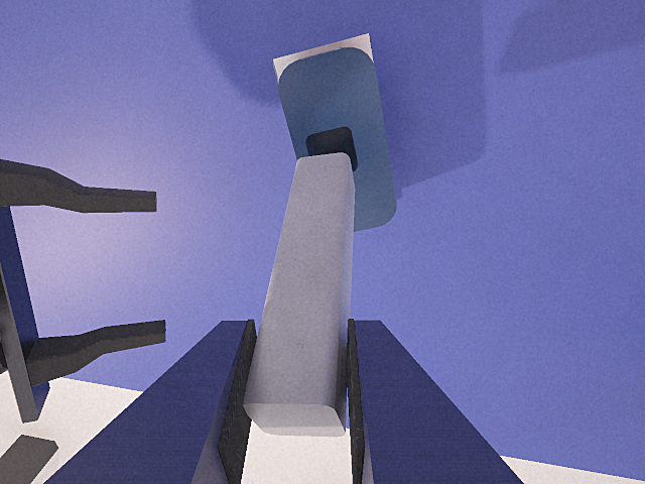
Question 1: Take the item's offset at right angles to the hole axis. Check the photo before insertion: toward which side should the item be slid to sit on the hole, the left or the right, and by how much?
The right, 2.6 mm
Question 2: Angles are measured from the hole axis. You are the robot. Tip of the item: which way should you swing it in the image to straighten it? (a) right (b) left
b
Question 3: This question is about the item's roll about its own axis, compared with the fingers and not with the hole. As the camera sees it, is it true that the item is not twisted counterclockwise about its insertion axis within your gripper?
No
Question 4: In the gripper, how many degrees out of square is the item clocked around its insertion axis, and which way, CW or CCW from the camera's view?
10° CCW
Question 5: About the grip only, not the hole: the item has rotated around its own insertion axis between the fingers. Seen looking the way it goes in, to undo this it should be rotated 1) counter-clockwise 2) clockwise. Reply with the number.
2
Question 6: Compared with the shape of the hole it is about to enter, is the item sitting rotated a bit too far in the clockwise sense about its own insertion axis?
Yes
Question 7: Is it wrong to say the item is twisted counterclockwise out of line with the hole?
Yes
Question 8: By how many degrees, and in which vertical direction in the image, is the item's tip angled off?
19° up
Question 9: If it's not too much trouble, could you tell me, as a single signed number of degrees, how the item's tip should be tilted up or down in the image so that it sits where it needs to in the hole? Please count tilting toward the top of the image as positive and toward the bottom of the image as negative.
-19°
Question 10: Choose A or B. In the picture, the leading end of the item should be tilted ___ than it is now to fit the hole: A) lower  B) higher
A
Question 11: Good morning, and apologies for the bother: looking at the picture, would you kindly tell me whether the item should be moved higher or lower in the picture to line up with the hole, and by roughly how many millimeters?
Higher, by 2.5 mm
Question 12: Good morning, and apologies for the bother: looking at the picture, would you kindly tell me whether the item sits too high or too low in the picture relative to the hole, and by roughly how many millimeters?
Too low, by 2.5 mm
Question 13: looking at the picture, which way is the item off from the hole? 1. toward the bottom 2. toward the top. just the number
1
